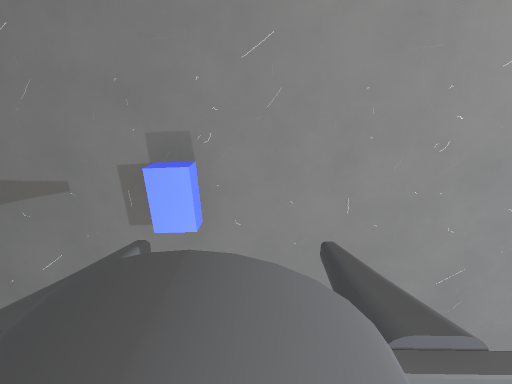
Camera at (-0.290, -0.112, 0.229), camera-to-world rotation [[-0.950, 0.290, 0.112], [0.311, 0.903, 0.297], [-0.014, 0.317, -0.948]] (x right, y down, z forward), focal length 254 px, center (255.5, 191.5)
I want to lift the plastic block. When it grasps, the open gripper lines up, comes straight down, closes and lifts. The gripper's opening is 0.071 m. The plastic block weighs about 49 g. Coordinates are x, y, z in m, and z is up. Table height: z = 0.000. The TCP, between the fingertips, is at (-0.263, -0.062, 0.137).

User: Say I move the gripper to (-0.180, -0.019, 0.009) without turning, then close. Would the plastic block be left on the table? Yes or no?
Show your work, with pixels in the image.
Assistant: Open fingertips: (146, 238) and (218, 239)
Their height above the table: 0.009 m
Way in: clear.
Between the pads: nothing. They close 0.009 m to the side of it.
Answer: Yes

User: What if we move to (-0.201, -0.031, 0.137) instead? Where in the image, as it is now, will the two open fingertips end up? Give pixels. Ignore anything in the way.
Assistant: (62, 335) and (209, 337)

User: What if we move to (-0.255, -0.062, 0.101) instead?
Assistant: (164, 218) and (292, 219)

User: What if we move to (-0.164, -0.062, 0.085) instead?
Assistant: (47, 246) and (155, 247)

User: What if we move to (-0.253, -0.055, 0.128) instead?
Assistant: (146, 257) and (299, 258)
